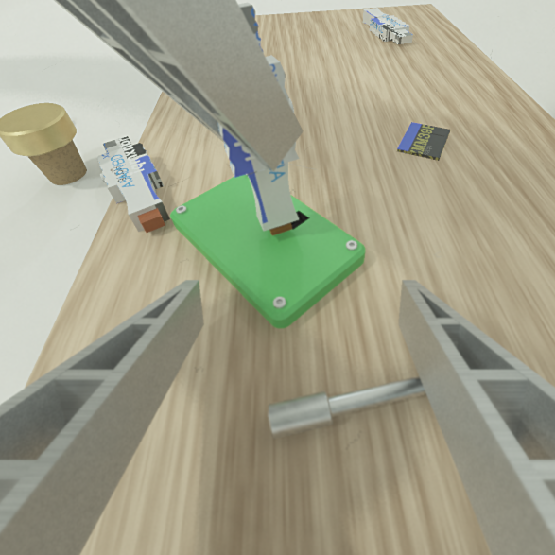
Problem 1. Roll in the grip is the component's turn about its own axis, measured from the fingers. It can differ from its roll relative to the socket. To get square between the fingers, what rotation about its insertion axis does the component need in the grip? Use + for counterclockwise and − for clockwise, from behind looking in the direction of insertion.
22°
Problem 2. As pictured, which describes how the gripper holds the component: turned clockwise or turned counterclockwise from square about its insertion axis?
It's held turned clockwise from square.
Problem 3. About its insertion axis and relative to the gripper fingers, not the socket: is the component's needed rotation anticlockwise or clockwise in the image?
anticlockwise
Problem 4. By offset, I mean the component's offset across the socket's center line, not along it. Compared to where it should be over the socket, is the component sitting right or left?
left
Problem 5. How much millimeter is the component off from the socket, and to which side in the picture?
7.4 mm to the left
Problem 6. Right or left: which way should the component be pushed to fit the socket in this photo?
It should be pushed to the right.
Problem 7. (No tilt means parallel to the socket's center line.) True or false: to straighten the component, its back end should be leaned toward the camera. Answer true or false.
true
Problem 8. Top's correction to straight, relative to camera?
6° toward the camera.
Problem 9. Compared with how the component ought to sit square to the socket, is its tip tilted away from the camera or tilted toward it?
Toward it
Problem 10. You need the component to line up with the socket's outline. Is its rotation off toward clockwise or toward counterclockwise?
It's off toward clockwise.
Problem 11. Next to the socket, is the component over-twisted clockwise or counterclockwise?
clockwise
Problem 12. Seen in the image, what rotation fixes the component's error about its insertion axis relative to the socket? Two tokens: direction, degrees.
anticlockwise 22
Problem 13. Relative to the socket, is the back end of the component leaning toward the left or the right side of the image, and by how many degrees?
Toward the left side, 4 degrees
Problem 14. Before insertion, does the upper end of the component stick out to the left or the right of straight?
left
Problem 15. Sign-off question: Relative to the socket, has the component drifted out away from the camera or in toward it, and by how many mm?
In toward the camera, 4.9 mm
